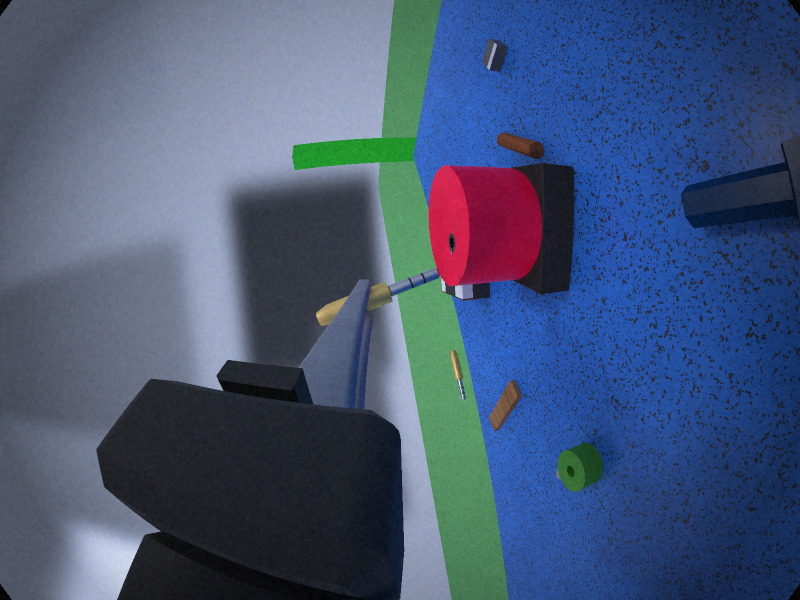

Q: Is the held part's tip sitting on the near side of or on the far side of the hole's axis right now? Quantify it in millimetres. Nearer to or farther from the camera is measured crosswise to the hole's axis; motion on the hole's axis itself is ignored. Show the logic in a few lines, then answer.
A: Tip at (438, 272), hole at (451, 242)
Gap along the axis ≈ 14.1 mm
Pushed straight in, it lands at (461, 270)
Its miss has a component of 7.3 px to the near side
Scale that way ≈ 0.58 px/mm
Offset = 7.3 / 0.58 = 12.6 mm
Answer: near side, 12.6 mm

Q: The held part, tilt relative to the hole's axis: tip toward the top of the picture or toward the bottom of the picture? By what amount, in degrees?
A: up, 15 deg

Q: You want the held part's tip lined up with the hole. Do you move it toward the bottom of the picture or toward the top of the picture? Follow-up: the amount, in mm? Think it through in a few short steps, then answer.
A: Tip at (438, 272), hole at (451, 242)
Gap along the axis ≈ 14.1 mm
Pushed straight in, it lands at (461, 270)
Its miss has a component of 28.3 px toward the bottom of the picture
Scale that way ≈ 1.68 px/mm
Offset = 28.3 / 1.68 = 16.8 mm
Answer: up, 16.8 mm
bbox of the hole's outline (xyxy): [449, 236, 453, 248]
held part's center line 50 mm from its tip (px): (354, 304)
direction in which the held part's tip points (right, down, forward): [0.93, -0.36, 0.10]
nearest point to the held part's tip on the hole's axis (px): (429, 244)
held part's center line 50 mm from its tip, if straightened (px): (348, 281)
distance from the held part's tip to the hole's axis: 21.0 mm
